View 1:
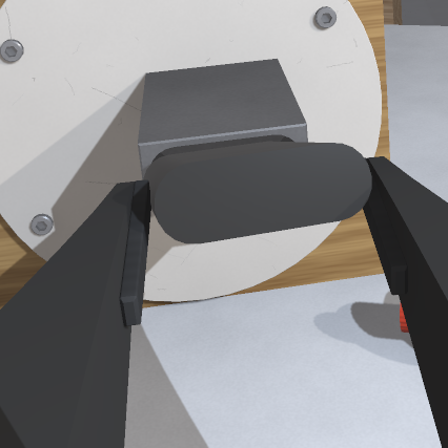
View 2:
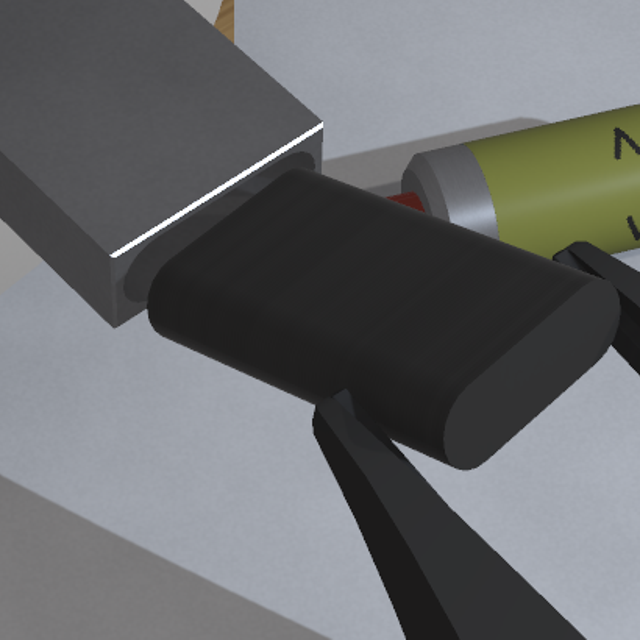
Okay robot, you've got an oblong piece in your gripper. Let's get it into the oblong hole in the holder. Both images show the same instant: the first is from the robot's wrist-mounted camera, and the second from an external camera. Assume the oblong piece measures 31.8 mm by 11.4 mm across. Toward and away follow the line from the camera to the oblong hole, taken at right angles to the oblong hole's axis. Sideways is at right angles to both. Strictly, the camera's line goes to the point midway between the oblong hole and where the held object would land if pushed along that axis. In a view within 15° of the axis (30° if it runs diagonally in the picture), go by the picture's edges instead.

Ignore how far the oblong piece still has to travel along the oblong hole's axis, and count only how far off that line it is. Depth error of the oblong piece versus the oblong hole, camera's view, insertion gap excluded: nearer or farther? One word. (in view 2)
nearer
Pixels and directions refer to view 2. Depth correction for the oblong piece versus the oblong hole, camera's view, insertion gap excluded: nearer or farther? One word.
farther
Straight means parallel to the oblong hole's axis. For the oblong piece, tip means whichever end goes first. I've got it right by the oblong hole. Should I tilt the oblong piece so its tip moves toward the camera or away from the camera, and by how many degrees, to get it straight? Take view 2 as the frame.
Tip toward the camera, 15.5°
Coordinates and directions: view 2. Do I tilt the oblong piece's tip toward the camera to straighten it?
Yes.
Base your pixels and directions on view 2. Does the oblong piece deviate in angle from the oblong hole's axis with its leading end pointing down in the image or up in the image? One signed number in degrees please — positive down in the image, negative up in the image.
14.9
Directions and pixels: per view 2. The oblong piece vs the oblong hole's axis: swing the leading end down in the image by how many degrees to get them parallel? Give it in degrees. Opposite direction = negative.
-14.9
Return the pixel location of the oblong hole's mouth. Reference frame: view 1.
(226, 166)
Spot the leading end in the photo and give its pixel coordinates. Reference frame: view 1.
(221, 175)
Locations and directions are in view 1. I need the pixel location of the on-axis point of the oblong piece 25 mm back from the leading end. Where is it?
(239, 182)
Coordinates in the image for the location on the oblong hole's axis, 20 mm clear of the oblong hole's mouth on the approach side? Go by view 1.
(233, 209)
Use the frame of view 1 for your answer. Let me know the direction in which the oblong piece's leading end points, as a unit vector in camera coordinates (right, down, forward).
[-0.21, 0.11, 0.97]
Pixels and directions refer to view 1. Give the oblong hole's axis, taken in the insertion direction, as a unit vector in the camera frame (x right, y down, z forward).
[-0.14, -0.25, 0.96]
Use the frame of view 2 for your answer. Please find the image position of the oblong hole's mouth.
(221, 226)
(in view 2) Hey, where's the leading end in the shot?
(237, 251)
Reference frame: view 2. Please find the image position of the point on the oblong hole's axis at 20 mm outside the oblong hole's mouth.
(322, 319)
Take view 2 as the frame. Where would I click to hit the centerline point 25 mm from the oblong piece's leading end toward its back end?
(376, 308)
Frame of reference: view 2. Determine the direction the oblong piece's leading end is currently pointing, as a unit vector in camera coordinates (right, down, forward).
[-0.72, -0.26, 0.64]
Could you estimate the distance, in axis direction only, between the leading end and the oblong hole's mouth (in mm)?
5
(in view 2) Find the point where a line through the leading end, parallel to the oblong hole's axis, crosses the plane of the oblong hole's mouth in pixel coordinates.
(213, 229)
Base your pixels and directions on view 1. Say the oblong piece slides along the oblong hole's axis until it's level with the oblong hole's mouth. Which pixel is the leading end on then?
(220, 166)
